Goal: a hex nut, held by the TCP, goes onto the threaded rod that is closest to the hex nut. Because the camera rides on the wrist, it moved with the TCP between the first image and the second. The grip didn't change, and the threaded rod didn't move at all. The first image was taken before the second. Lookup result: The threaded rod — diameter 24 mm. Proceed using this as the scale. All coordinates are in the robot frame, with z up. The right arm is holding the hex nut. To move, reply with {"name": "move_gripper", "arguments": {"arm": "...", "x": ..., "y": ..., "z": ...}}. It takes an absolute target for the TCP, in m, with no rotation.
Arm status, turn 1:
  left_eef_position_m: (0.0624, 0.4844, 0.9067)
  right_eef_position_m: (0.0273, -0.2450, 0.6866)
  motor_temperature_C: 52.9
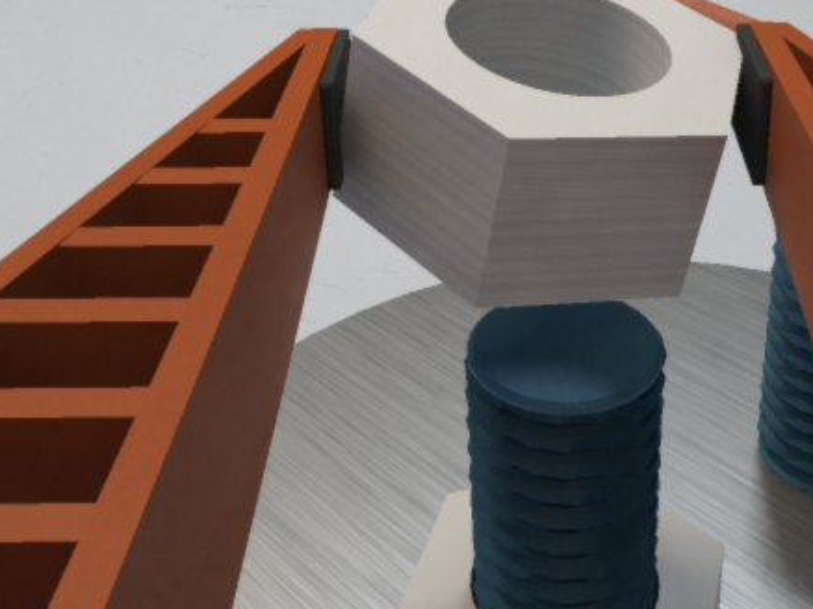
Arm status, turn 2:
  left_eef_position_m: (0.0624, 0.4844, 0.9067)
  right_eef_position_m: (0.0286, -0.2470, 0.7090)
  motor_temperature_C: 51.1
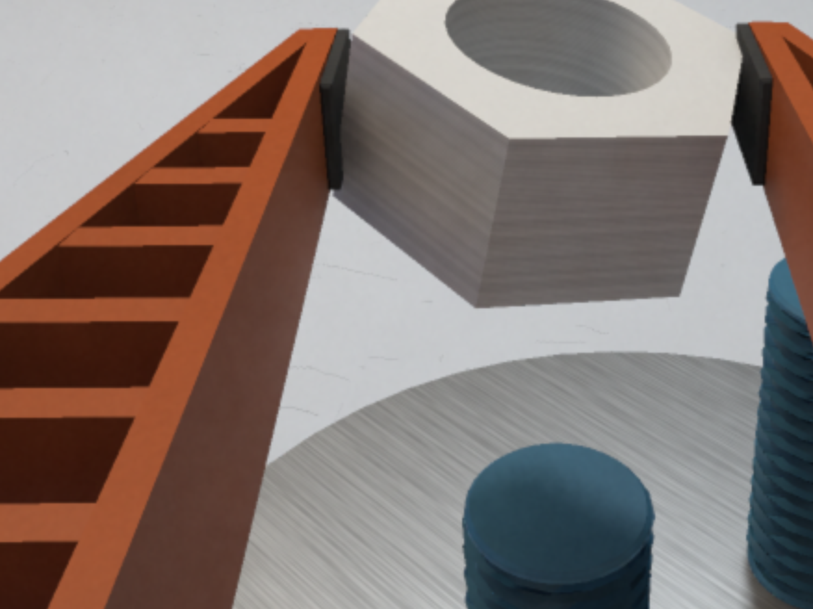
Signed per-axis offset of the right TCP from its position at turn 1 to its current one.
(0.0013, -0.0020, 0.0224)
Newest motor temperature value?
51.1 C
